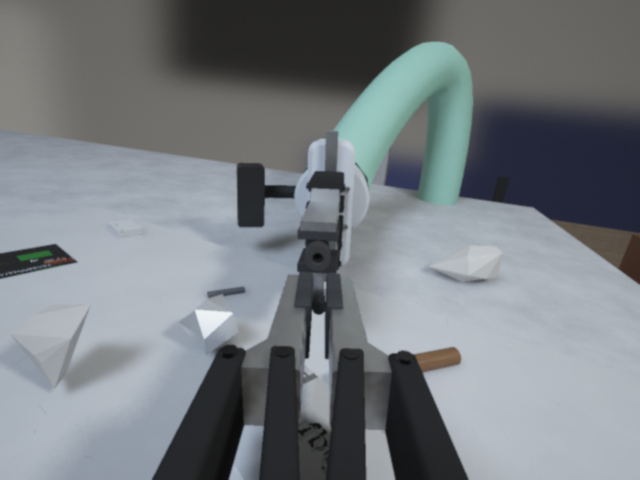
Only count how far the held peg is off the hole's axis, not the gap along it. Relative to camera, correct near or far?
Near
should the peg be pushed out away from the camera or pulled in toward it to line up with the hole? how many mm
pulled in toward the camera, 4 mm
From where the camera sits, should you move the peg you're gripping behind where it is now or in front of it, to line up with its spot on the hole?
In front
